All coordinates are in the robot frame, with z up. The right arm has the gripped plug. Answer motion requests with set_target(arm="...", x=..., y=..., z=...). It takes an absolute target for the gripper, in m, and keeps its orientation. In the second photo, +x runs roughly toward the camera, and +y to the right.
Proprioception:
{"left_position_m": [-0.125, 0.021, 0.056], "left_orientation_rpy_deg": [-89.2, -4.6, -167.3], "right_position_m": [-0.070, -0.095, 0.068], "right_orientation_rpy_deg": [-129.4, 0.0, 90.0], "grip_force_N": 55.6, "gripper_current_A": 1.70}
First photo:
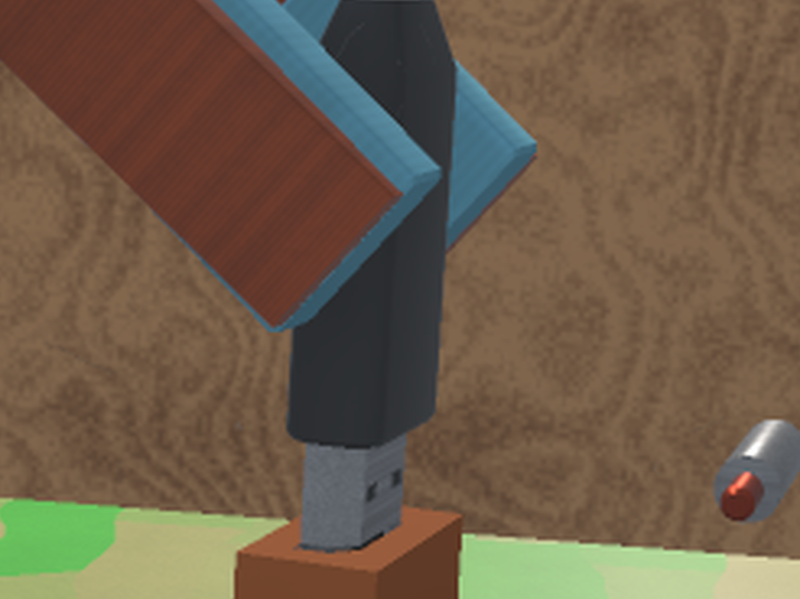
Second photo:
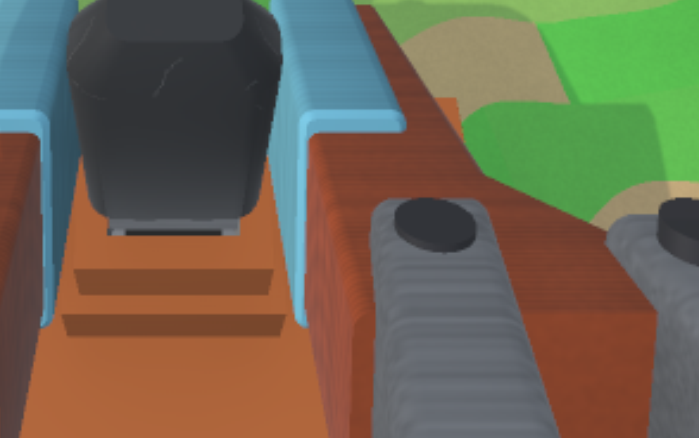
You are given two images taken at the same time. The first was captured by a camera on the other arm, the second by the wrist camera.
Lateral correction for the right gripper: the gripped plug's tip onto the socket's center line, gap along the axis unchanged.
set_target(arm="right", x=-0.070, y=-0.095, z=0.068)

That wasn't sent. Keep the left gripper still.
set_target(arm="left", x=-0.125, y=0.021, z=0.056)
